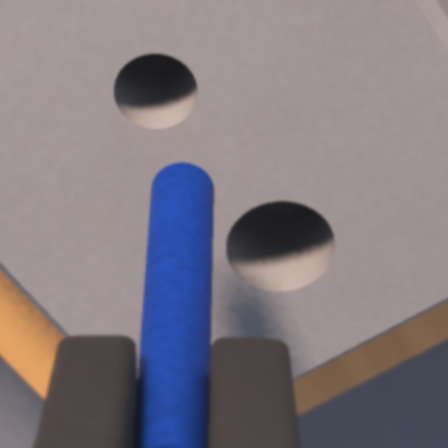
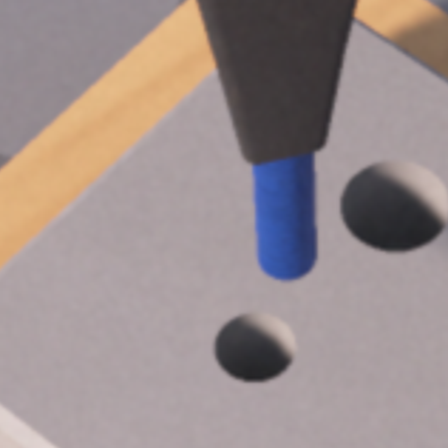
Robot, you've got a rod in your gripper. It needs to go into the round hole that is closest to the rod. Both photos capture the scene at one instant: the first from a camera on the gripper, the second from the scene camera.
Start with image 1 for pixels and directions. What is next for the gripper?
Move the rod 0.25 cm left and 0.35 cm to the near side. Then push it straight in.
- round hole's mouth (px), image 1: [155, 91]
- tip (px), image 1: [182, 190]
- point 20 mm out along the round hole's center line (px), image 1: [150, 225]
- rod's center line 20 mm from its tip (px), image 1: [176, 334]
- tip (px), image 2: [287, 255]
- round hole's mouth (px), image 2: [255, 347]
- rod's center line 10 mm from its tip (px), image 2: [284, 190]
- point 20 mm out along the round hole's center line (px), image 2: [253, 217]
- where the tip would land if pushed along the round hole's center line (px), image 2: [287, 316]
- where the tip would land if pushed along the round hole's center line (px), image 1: [183, 128]

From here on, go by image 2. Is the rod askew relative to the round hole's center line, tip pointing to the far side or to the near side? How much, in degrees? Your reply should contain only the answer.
1 degree to the far side
